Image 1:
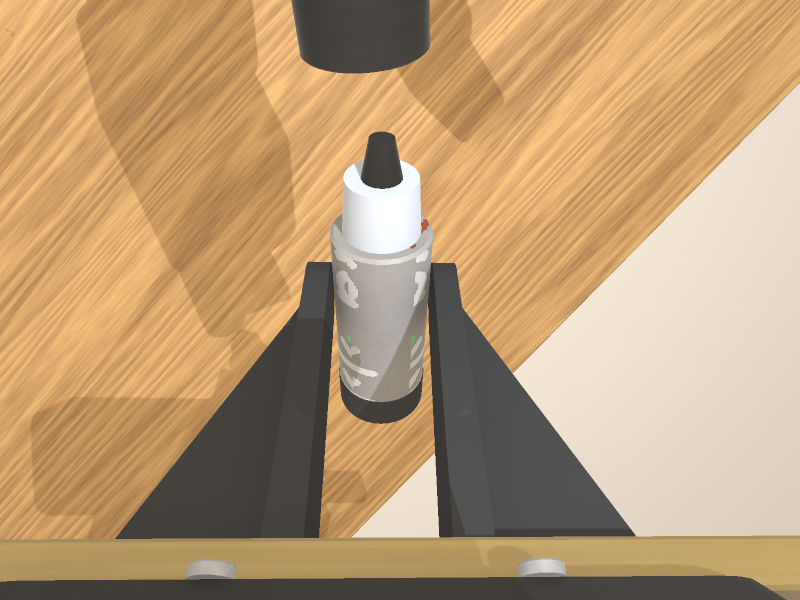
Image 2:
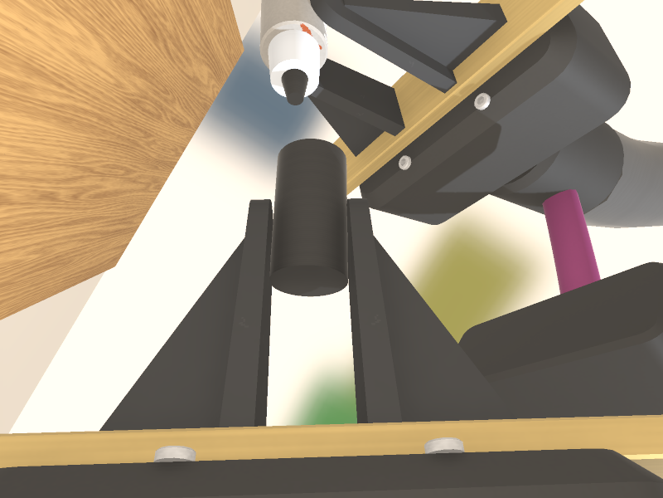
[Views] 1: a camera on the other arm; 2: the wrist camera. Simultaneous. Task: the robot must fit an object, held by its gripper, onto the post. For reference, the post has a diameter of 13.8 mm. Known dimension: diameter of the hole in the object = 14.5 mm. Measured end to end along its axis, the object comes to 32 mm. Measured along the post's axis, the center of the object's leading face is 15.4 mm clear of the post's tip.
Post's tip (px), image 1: [381, 137]
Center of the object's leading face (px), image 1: [365, 49]
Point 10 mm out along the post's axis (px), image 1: [382, 73]
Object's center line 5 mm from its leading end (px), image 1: [361, 6]
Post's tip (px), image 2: [295, 99]
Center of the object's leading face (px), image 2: [312, 160]
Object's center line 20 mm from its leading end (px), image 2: [310, 233]
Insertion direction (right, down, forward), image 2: [-0.05, -0.86, 0.50]
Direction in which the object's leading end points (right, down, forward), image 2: [0.00, -0.89, 0.46]
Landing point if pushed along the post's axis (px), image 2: [310, 114]
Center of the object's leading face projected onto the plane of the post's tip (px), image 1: [367, 157]
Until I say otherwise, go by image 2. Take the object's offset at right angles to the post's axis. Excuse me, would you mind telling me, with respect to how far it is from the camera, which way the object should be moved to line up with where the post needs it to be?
Nearer the camera
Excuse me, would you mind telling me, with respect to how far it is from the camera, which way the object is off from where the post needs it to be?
Too far from the camera
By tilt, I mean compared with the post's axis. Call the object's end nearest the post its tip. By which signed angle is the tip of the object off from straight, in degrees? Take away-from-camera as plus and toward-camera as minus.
-3°
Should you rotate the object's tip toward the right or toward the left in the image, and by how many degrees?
Toward the left, 3°
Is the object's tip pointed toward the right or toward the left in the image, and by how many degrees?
Toward the right, 3°
